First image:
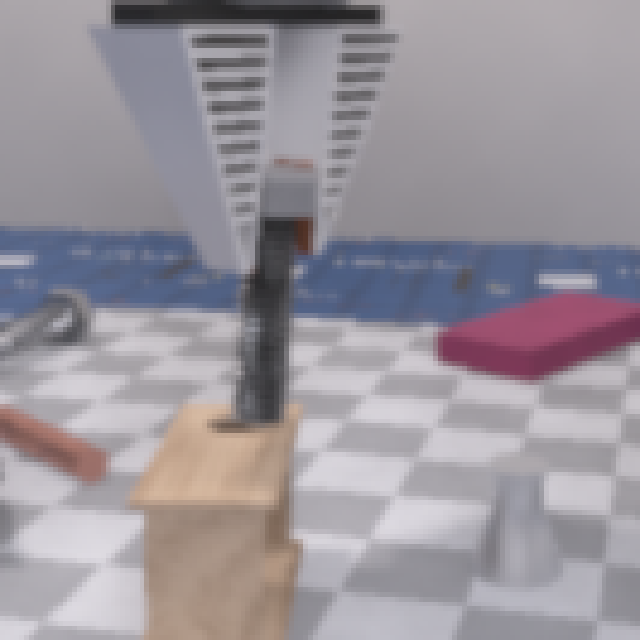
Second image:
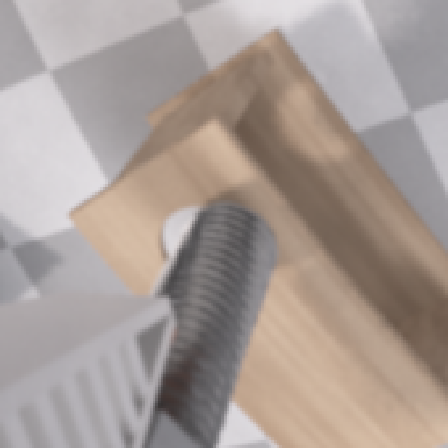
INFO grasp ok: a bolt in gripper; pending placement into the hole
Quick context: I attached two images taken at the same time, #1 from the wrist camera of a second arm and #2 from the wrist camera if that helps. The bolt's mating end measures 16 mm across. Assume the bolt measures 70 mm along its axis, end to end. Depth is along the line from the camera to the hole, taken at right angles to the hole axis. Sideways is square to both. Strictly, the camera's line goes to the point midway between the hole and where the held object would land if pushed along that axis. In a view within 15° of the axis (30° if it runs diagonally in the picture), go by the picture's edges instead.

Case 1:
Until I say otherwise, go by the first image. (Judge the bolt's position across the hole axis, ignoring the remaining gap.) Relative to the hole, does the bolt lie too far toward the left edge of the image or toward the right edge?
It lies too far toward the right edge.

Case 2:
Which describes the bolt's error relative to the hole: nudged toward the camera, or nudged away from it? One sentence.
It's nudged toward the camera.

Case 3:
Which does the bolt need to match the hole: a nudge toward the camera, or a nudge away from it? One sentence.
It needs a nudge away from the camera.

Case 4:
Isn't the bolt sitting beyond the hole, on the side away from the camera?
No

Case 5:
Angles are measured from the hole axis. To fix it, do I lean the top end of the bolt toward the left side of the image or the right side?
Left side

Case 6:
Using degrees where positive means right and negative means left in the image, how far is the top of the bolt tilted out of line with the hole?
4°

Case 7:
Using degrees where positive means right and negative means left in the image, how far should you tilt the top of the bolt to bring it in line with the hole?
-4°
